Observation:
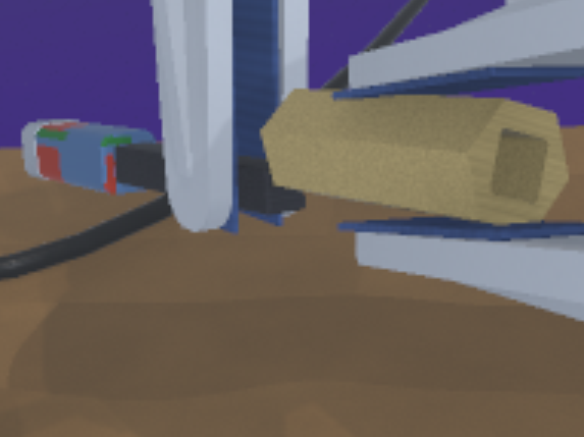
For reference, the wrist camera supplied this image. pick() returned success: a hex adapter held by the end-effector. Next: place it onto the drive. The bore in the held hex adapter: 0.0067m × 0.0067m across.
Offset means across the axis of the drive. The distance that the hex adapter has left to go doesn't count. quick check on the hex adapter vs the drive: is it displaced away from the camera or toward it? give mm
toward the camera, 3 mm

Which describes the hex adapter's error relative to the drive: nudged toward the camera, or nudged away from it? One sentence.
It's nudged toward the camera.

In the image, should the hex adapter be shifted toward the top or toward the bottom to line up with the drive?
Toward the bottom

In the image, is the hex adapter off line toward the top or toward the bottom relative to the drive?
Toward the top

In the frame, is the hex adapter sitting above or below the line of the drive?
Above

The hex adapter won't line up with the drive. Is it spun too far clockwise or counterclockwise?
It's spun 17.7° too far clockwise.

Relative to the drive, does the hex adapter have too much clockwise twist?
Yes.

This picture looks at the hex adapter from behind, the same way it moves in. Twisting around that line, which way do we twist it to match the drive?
Counterclockwise.
